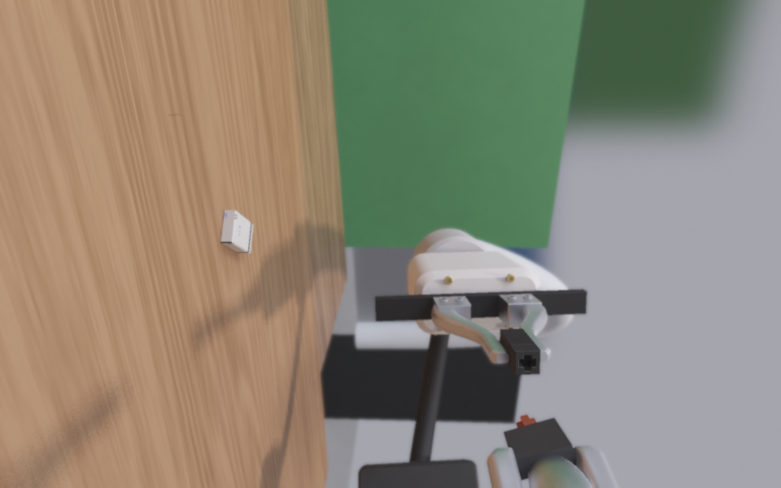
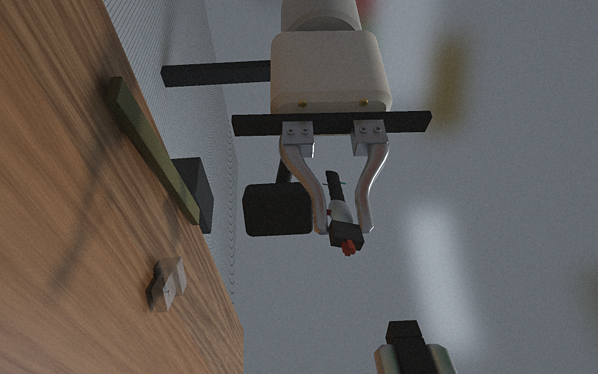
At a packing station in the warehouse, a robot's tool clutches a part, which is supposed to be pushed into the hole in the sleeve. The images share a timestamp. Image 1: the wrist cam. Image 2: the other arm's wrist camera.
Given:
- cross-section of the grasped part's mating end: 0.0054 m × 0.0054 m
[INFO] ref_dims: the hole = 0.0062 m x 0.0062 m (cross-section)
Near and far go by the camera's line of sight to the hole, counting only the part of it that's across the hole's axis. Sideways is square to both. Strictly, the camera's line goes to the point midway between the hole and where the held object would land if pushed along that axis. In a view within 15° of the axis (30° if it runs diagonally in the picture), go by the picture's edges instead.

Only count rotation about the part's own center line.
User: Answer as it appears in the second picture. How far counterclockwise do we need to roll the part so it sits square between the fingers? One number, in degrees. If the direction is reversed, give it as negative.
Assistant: 16
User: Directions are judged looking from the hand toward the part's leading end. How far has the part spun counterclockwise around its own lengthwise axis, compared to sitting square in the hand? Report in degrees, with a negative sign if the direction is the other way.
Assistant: 16
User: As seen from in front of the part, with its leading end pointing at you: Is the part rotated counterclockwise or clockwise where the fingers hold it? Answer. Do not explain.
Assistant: Clockwise
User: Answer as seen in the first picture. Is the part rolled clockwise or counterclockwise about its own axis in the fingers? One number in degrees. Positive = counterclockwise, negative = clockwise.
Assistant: 16
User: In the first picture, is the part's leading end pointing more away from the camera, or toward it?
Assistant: Away
